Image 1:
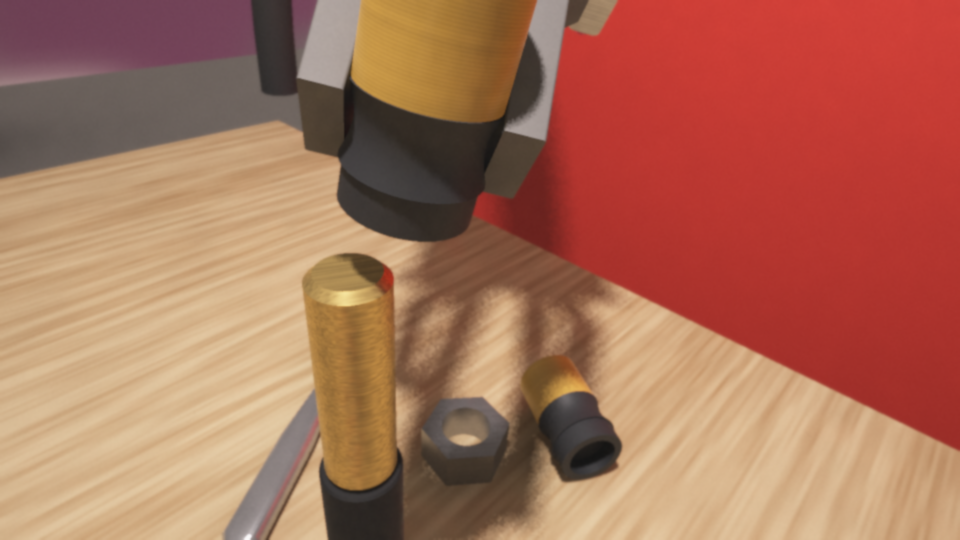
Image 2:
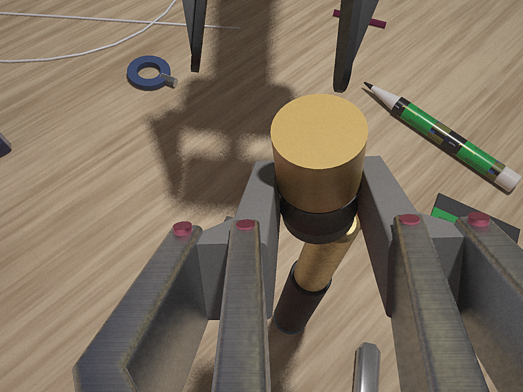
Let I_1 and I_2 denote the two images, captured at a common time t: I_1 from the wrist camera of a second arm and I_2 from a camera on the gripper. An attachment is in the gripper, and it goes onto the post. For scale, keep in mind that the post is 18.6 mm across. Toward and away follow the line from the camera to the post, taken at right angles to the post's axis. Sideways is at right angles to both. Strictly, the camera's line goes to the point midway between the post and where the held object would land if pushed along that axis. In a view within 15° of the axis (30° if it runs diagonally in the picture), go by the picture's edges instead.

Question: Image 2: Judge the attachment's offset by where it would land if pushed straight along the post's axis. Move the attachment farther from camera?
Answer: Yes

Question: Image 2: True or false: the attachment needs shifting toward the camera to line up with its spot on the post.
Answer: False

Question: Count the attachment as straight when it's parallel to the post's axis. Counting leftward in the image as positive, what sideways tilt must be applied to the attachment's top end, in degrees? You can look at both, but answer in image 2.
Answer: -10°

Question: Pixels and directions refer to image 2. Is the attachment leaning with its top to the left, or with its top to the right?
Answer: Top to the left

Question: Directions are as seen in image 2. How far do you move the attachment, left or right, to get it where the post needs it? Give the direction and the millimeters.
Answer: 8 mm right

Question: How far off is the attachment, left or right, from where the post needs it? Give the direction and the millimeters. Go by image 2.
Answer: 8 mm left
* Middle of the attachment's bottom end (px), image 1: [405, 205]
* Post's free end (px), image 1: [348, 271]
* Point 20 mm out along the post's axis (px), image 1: [341, 180]
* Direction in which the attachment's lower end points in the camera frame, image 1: [-0.26, 0.81, 0.53]
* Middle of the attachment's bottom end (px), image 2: [318, 212]
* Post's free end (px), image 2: [338, 220]
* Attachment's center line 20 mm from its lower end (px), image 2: [318, 182]
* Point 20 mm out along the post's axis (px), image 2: [351, 194]
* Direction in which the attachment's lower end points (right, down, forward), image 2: [0.10, 0.53, 0.84]
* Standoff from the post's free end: 0.013 m
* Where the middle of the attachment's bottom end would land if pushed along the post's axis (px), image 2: [311, 228]
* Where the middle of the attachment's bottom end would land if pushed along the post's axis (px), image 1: [405, 262]
